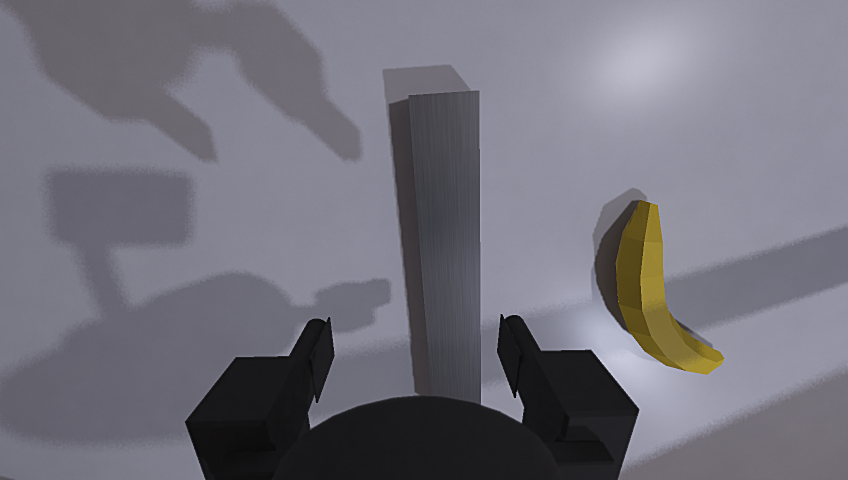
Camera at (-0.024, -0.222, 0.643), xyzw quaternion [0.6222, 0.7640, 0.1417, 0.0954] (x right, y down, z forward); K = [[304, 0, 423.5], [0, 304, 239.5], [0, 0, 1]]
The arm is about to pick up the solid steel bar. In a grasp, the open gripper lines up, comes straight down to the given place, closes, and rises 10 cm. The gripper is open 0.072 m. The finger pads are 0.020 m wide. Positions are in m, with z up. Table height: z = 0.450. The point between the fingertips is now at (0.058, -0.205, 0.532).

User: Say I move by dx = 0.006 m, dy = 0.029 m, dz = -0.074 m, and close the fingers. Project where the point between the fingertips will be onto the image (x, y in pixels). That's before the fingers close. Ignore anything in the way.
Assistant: (455, 280)

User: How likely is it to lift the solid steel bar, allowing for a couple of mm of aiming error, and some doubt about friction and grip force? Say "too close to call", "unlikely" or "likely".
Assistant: likely
